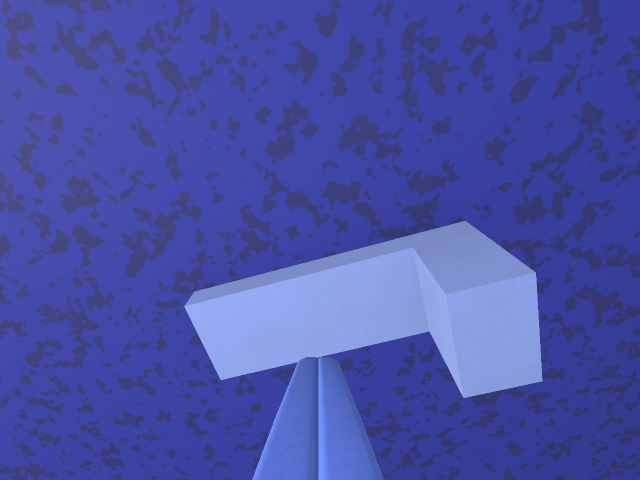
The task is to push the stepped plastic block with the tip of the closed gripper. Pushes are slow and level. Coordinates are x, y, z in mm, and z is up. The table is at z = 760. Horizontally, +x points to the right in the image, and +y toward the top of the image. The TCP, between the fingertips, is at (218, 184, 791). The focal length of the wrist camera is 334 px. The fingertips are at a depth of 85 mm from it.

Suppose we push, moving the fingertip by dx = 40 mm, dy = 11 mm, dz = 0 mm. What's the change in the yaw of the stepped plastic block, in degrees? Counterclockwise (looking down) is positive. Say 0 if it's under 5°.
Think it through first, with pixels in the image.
The push goes from (318, 366) to (483, 330).
In the image, it goes mostly right.
The center of mass is at (382, 305). Projected to the push's height, it's at (396, 348).
The push's line passes through the center of mass.
Pushing right, through the center of mass, slides it with almost no turn.
Answer: 0

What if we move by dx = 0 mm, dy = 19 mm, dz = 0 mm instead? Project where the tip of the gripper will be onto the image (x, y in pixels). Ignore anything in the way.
(317, 300)

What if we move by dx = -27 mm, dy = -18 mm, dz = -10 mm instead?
(228, 390)
